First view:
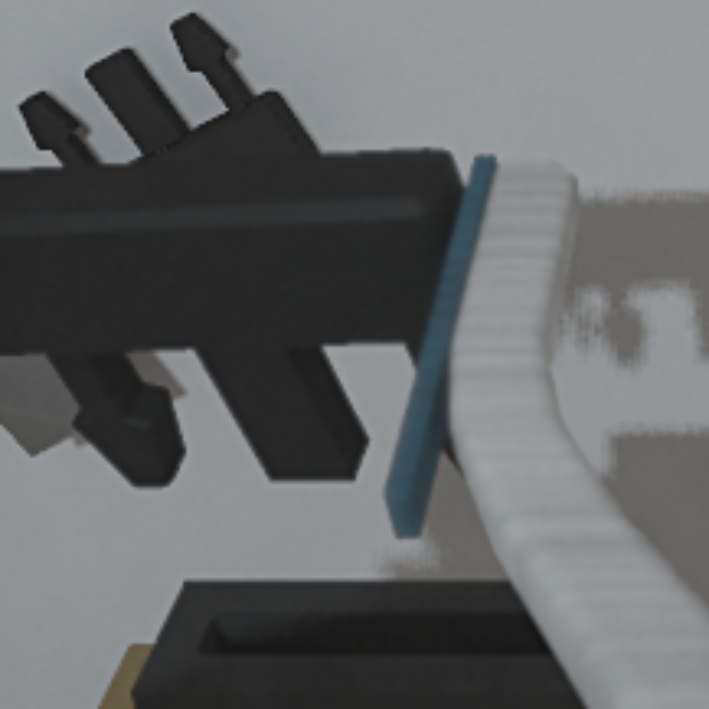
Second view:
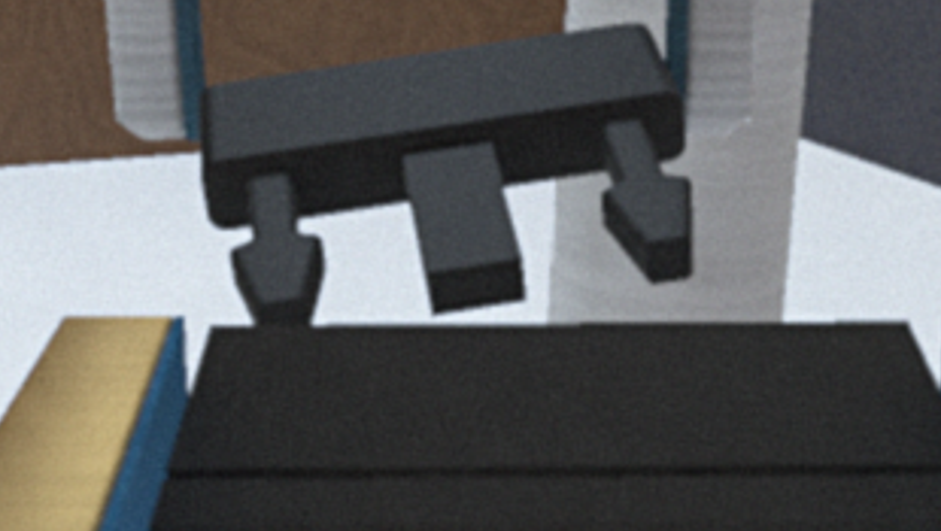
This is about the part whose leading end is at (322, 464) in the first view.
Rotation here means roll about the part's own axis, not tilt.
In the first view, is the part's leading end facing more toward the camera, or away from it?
away
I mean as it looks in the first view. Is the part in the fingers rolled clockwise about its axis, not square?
yes
